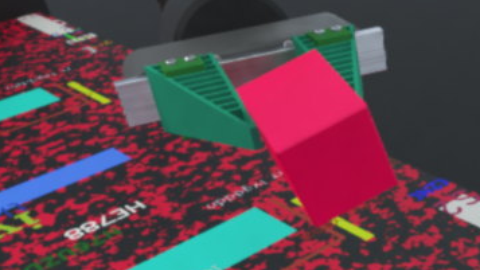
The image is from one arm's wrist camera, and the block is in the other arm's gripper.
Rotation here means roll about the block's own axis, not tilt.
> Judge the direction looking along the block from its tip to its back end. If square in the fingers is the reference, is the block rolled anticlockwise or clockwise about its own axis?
Anticlockwise
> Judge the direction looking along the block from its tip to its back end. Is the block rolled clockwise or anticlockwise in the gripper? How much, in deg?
Anticlockwise, 15°
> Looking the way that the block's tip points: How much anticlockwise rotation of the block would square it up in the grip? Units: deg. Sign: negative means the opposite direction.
15
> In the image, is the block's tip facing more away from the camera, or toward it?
Toward
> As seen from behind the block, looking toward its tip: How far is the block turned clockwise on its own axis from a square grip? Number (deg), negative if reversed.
15
